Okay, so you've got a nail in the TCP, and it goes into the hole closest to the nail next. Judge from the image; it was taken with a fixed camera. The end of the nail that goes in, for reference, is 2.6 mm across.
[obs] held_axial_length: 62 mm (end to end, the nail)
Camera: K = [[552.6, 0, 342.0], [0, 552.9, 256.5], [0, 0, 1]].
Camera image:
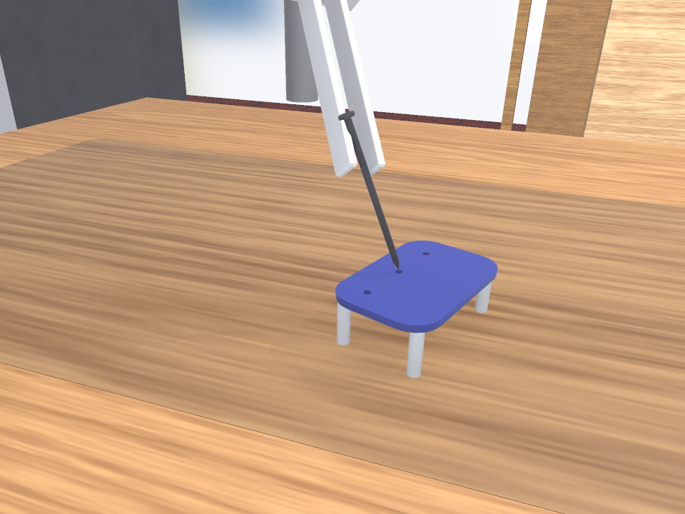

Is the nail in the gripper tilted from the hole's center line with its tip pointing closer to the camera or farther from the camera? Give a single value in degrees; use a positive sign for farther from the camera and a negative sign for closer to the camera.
4

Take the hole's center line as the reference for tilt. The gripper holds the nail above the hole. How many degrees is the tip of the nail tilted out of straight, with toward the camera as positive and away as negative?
-4°

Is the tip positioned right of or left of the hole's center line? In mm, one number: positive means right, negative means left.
-0.1

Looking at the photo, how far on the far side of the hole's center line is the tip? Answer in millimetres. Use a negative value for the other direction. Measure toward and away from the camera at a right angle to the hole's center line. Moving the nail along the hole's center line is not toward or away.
0.0

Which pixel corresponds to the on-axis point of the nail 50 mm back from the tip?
[357, 148]

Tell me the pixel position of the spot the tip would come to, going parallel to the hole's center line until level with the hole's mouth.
[398, 271]

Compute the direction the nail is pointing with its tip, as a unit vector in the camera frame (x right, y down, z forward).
[0.33, 0.84, 0.43]

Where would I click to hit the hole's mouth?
[398, 271]

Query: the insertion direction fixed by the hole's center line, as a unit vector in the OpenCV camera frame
[-0.02, 0.90, 0.43]

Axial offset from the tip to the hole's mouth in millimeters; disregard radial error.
1.1 mm

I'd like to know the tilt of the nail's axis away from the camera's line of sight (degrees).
61°

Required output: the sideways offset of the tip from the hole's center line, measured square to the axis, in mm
0.1 mm
